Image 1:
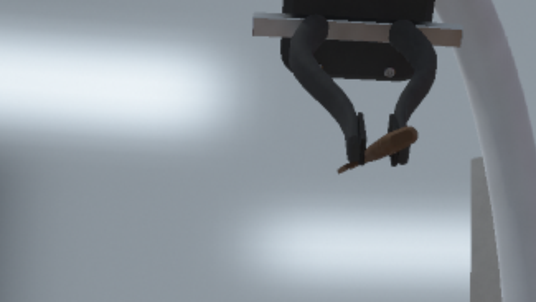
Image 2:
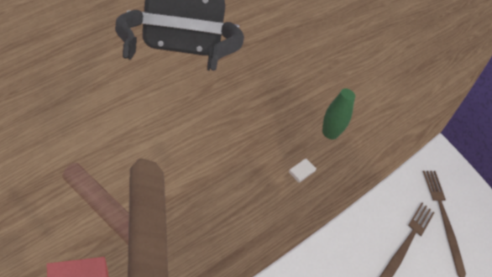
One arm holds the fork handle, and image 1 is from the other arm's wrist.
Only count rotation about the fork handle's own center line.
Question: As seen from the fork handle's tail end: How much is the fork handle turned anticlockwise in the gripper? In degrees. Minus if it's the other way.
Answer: -24
